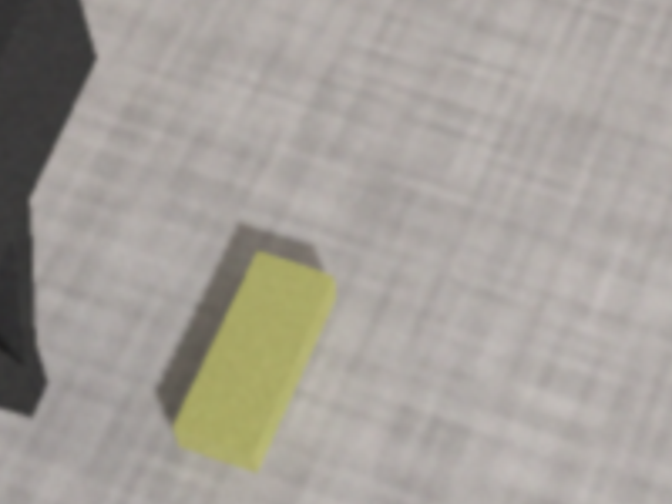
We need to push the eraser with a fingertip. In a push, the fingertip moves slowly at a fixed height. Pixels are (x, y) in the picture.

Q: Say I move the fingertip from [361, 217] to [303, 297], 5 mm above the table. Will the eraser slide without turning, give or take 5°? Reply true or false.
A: true
